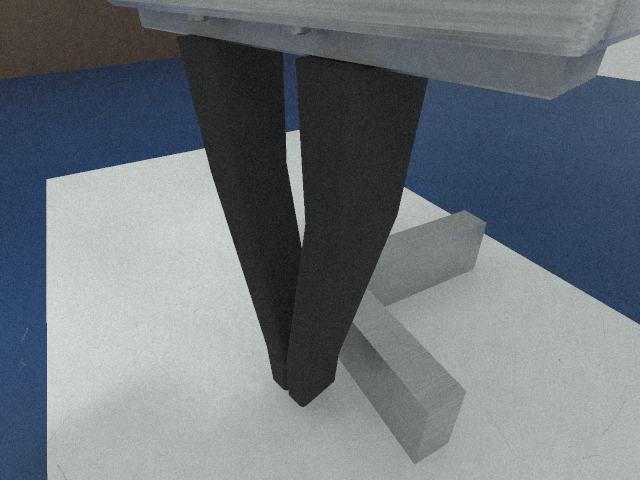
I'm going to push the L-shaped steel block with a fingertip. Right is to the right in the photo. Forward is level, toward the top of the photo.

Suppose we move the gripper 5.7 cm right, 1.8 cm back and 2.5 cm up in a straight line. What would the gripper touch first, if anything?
The L-shaped steel block
